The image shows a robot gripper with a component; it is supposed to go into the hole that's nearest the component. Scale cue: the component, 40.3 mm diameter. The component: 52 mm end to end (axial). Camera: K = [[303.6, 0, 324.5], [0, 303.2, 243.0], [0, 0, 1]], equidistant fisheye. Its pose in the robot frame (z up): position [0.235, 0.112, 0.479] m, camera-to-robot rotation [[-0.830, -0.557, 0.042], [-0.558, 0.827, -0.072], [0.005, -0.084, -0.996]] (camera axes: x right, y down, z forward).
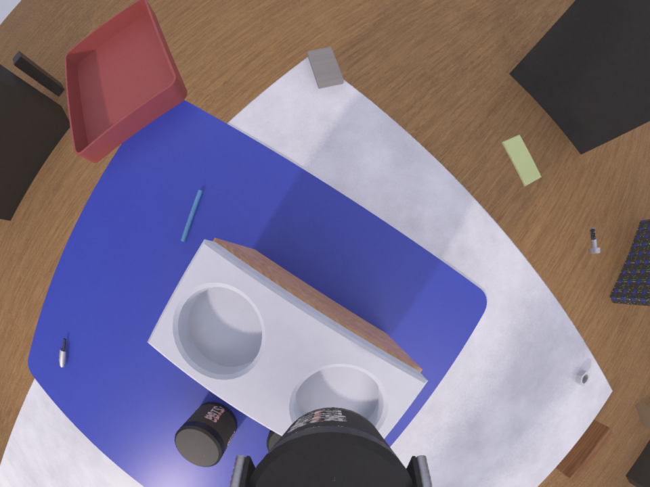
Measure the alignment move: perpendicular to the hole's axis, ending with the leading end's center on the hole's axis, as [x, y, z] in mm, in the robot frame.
[0.4, -7.8, 0.0]
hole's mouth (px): [339, 409]
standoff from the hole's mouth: 28.7 mm

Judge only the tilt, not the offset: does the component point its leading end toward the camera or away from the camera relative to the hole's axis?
away

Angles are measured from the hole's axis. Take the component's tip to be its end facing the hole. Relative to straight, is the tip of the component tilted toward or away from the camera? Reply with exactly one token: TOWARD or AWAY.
AWAY

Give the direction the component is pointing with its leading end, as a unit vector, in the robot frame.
[-0.21, 0.25, -0.94]
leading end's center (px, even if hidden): [332, 454]

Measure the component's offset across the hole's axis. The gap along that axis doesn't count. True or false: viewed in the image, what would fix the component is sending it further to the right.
True

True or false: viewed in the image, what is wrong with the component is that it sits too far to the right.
False
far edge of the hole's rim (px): [341, 445]
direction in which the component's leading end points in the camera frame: [0.03, 0.40, 0.91]
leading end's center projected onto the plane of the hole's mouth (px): [330, 421]
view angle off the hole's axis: 27°

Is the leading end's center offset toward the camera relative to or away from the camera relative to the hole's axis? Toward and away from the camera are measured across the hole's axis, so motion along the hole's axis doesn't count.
away

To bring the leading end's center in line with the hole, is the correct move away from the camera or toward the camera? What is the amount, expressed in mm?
toward, 6.4 mm

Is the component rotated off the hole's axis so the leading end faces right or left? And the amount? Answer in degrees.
right, 1°

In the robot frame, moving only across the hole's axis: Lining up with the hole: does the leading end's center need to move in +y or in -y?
-y
